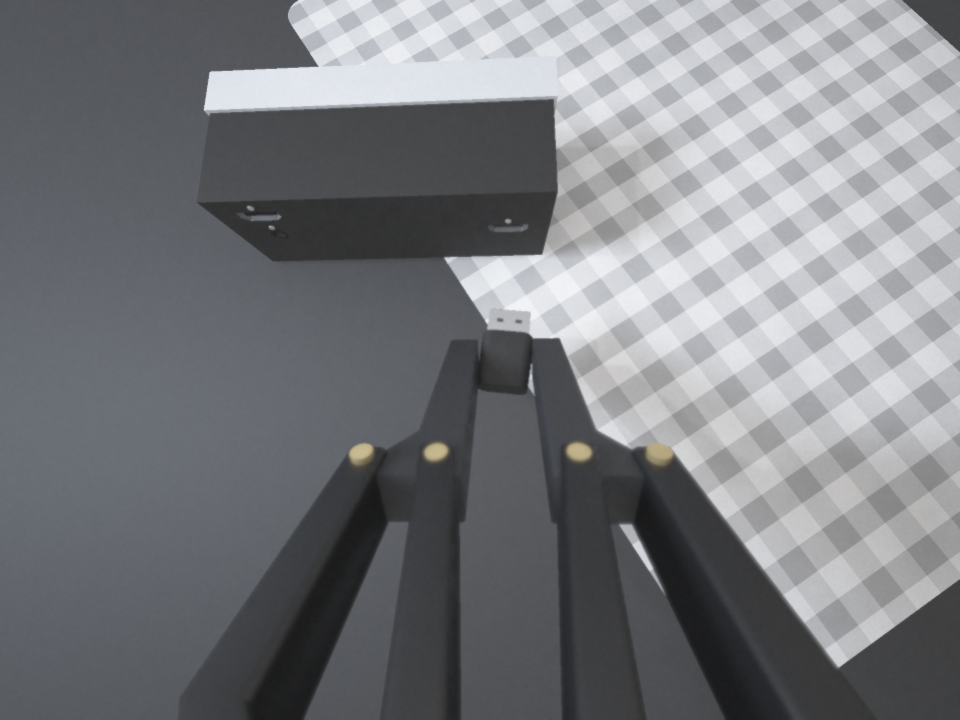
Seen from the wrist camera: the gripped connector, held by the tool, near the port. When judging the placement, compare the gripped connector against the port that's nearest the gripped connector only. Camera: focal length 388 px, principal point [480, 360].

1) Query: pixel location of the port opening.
[508, 228]

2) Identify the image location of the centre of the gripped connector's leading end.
[510, 312]

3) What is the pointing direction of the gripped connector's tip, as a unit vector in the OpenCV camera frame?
[0.12, -0.93, 0.35]

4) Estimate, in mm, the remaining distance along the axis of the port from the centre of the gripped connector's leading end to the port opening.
35.4 mm

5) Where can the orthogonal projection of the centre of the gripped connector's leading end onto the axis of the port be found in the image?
[509, 318]

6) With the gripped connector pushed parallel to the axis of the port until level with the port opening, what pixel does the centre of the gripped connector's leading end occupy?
[508, 218]

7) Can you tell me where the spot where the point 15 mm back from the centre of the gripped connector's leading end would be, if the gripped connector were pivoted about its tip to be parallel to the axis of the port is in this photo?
[511, 355]

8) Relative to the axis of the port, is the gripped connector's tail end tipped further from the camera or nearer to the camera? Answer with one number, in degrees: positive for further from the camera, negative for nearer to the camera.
-10

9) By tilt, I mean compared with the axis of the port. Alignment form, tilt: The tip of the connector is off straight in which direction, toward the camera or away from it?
The tip is off straight by 10° away from the camera.

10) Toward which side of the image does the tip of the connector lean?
Right

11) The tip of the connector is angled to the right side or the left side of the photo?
It is angled to the right side.

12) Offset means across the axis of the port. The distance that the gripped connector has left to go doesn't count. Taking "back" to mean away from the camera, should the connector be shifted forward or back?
back

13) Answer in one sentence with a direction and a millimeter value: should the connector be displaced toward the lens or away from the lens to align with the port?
It should be displaced 6.7 mm away from the lens.
